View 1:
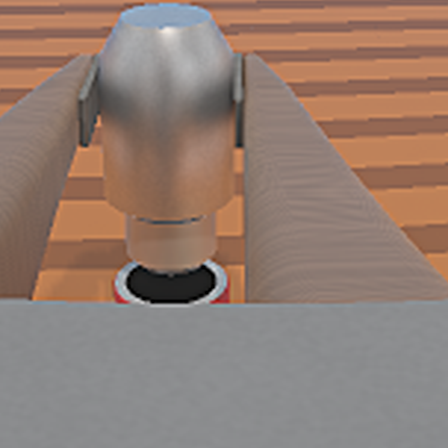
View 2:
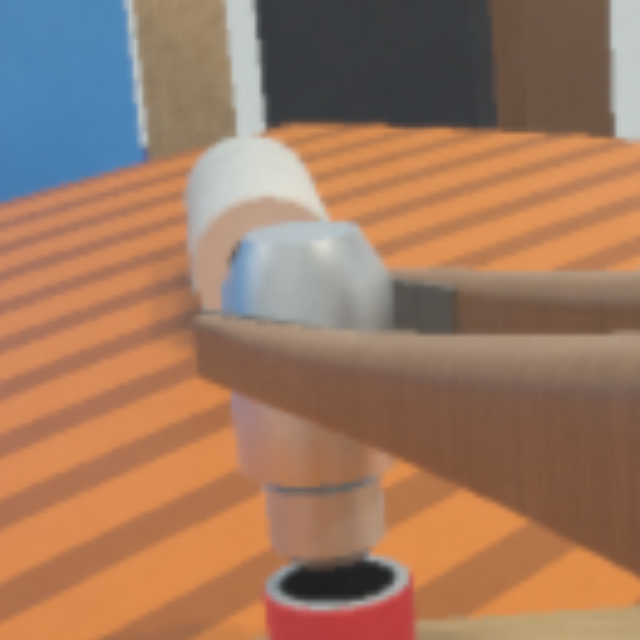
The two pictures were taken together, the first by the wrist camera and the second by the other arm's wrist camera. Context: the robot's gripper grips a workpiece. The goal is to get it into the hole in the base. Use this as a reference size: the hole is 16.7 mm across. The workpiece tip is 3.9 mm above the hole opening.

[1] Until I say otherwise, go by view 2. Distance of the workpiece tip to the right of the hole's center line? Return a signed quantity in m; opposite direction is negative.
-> -0.0008
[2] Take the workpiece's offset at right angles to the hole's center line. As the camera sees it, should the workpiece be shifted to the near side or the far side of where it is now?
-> the near side
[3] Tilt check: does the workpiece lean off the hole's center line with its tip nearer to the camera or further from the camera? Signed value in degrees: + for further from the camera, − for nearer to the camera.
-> 0
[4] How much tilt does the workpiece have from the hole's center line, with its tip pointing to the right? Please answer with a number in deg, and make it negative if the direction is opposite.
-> 0
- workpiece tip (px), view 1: (171, 258)
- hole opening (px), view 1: (171, 280)
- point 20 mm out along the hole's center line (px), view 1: (167, 183)
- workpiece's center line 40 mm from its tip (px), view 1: (166, 50)
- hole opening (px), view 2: (337, 580)
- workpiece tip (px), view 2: (329, 552)
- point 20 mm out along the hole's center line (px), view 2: (325, 446)
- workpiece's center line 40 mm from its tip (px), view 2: (305, 275)
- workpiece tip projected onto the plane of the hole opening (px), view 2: (331, 578)
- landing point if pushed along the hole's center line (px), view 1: (172, 277)
